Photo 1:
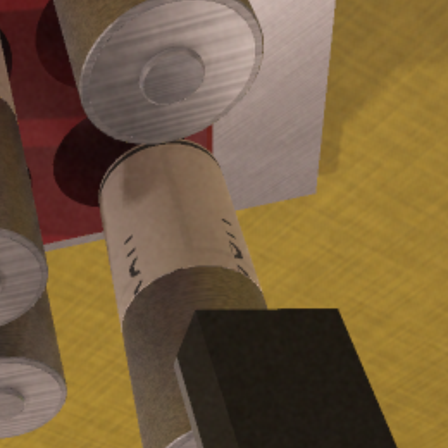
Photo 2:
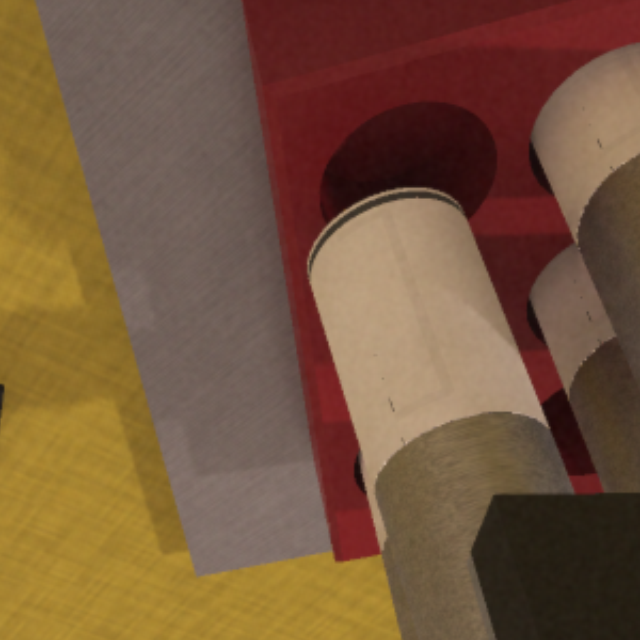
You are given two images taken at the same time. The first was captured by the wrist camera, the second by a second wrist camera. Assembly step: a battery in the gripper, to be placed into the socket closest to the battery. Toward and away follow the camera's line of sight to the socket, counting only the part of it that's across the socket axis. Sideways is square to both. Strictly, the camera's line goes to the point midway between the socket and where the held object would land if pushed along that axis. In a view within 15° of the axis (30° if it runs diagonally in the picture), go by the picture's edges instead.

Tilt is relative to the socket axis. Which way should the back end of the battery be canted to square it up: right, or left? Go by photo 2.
It should be canted left.
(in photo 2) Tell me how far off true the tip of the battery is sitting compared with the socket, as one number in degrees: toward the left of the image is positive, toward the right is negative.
2°
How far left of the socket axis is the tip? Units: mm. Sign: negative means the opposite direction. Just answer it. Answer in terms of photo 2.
5.1
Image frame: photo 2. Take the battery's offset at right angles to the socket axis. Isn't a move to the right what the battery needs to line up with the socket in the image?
Yes
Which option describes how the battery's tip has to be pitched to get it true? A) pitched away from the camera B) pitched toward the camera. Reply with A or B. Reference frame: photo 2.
A
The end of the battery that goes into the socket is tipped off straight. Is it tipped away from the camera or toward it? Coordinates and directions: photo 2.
toward
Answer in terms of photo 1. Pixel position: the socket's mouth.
(118,157)
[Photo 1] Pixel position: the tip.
(159,190)
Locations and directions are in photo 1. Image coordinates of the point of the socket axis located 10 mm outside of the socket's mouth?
(128,193)
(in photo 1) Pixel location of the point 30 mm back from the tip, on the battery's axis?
(185,293)
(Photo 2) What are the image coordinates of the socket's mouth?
(407,181)
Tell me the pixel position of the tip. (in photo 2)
(385,248)
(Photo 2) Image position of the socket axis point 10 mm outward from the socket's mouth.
(421,225)
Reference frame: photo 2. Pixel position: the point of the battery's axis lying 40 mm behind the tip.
(469,488)
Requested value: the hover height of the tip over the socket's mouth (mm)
11.9 mm
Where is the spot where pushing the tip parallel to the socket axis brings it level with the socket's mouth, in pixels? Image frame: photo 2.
(370,195)
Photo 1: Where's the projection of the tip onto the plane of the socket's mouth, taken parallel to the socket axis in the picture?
(146,148)
